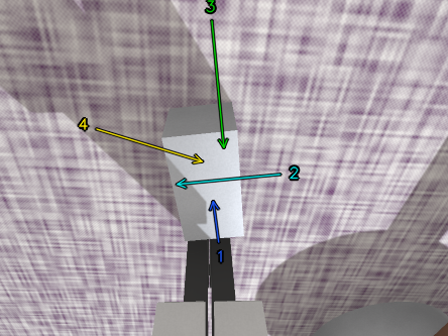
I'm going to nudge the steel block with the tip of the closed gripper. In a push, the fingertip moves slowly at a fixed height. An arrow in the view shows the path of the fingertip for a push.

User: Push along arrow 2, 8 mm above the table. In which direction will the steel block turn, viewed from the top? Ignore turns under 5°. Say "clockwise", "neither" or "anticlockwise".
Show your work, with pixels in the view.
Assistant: The push goes from [280, 174] to [177, 184].
In the view, it goes mostly left.
The center of mass is at [207, 173]. Projected to the push's height, it's at [207, 166].
The push's line passes below the center of mass.
Pushing left, below the center of mass, turns it clockwise.
Answer: clockwise
